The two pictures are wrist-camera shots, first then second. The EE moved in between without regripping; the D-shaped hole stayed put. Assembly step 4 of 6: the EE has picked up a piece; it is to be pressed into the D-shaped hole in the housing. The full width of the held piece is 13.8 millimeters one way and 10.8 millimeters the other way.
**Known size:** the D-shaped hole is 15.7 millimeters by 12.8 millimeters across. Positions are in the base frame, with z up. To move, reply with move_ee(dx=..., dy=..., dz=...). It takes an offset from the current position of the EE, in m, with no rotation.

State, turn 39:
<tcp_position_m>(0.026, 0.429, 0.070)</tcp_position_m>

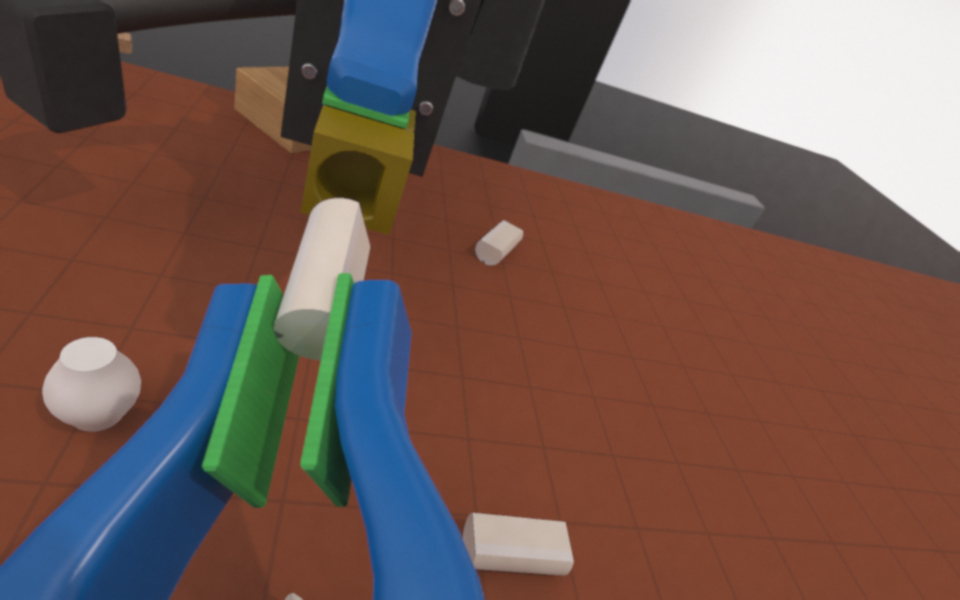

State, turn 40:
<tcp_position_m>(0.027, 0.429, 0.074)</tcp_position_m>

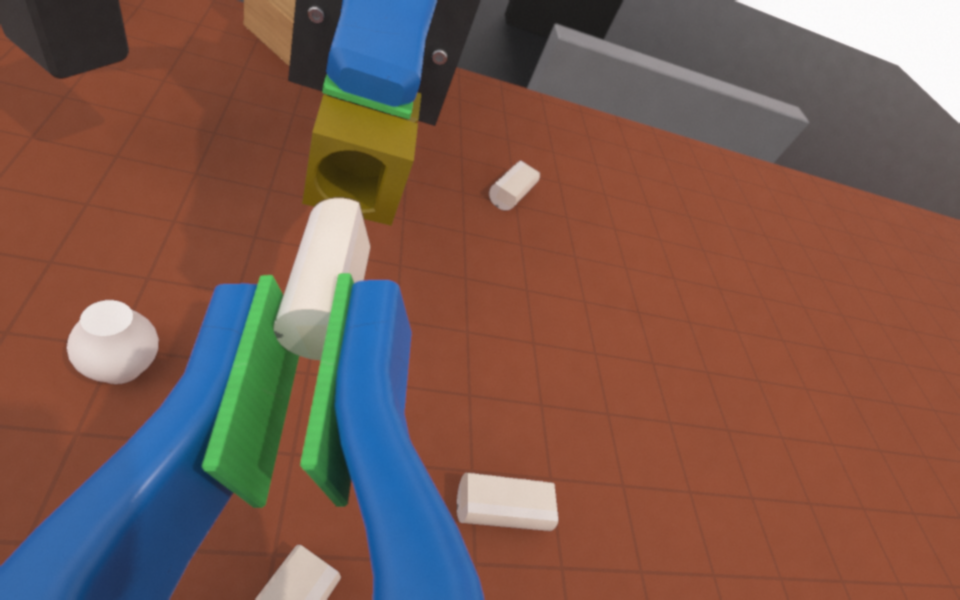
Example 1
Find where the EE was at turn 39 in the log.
(0.026, 0.429, 0.070)
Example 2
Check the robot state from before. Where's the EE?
(0.027, 0.429, 0.074)
